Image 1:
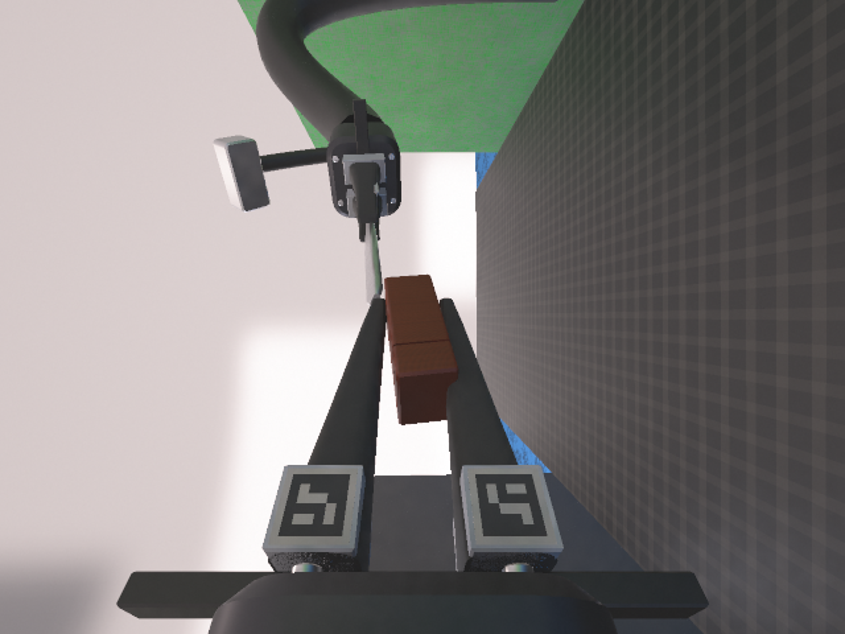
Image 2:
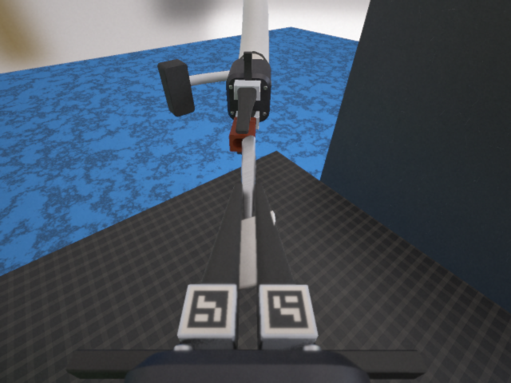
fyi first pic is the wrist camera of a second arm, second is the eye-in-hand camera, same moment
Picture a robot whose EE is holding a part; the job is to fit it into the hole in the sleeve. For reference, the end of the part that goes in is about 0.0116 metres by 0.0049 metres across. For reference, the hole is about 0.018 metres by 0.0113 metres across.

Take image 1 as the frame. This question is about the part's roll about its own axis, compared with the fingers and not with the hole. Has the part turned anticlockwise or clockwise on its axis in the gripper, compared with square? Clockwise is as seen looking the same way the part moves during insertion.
anticlockwise
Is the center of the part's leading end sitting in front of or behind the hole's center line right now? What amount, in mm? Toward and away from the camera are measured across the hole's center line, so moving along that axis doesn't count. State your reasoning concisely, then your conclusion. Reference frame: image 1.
Image 1: leading end at (375, 300), hole at (407, 301)
Image 2: leading end at (248, 137), hole at (241, 143)
Let g be the gap along the axis, d the offset away from image 1's camera, and s the offset to the right in image 1
s ≈ -13.3 mm
In image 1 it looks 3.4 mm out along the axis: 0.62 g - 0.79 d - 0.06 s = 3.4
In image 2 it looks 5.2 mm across the axis (right is positive): 0.99 d + 0.11 s = 5.2
Solving: g = 12.8 mm, d = 6.7 mm
Final answer: 6.7 mm behind
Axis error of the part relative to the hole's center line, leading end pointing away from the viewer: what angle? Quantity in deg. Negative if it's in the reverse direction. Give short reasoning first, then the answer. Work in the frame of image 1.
Leading end at (375, 300)
50 mm back along its center line: (371, 248)
If it were straight, that would be at (370, 243)
The difference has a component of 5.0 px away from the viewer
At about 1.67 px/mm, that's 5.0 / 1.67 = 3.0 mm
Its tail end leans asin(3.0 / 50) = 3° that way, so its leading end points toward the viewer
Final answer: -3
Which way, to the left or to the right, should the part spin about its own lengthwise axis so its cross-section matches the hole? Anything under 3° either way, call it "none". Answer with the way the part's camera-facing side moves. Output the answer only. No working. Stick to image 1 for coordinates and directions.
left
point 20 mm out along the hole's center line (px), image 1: (402, 274)
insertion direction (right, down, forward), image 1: [0.13, 0.64, -0.76]
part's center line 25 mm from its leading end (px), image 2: (248, 151)
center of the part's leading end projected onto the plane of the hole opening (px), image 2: (249, 131)
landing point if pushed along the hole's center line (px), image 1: (376, 319)
